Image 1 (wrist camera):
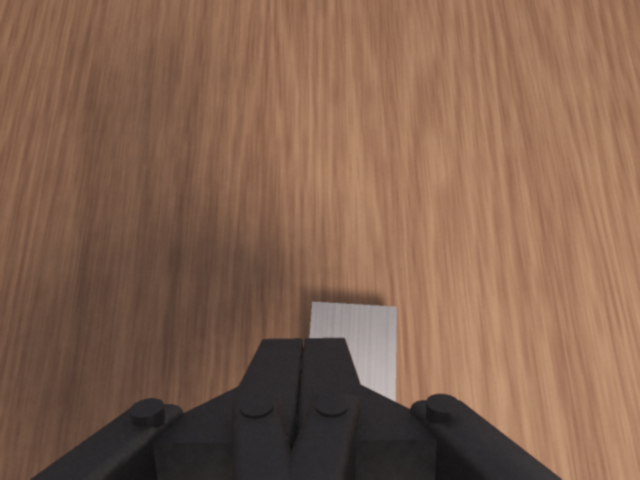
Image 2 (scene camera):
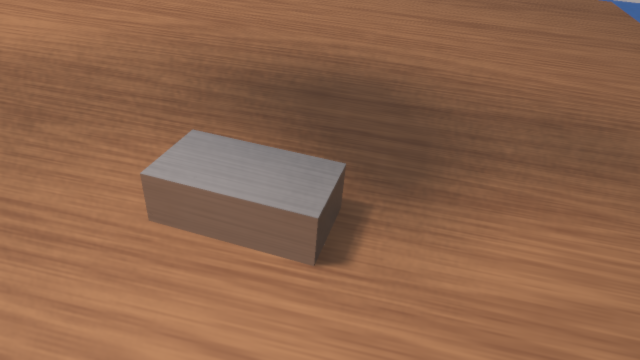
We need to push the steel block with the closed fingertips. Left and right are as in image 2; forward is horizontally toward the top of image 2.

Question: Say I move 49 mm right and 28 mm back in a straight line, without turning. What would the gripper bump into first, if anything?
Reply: Nothing
